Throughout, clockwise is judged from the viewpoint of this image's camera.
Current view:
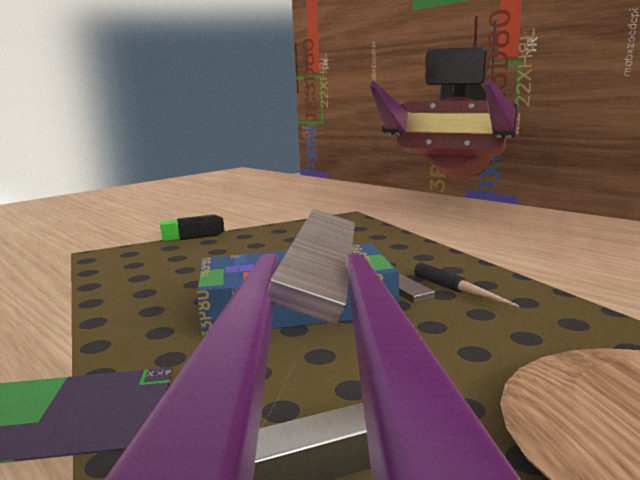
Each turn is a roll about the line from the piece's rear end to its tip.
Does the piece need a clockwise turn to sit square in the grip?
No
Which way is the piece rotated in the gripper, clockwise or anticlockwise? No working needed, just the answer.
Clockwise
